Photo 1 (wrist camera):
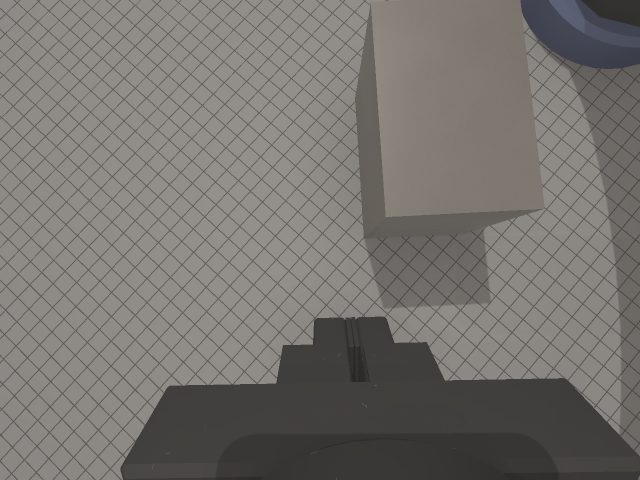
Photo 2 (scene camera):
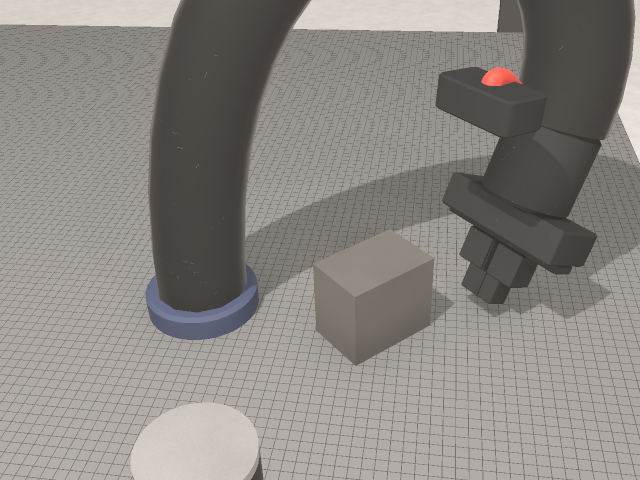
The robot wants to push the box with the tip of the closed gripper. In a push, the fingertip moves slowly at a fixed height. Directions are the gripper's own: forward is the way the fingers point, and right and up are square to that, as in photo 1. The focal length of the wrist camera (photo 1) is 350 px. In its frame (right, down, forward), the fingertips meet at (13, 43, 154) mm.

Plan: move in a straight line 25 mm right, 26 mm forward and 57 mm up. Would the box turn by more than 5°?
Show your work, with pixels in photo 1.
The push goes from (350, 336) to (400, 195).
In photo 1, it goes mostly up.
The center of mass is at (426, 139). Projected to the push's height, it's at (416, 153).
The push's line passes through the center of mass.
Pushing up, through the center of mass, slides it with almost no turn.
Answer: No
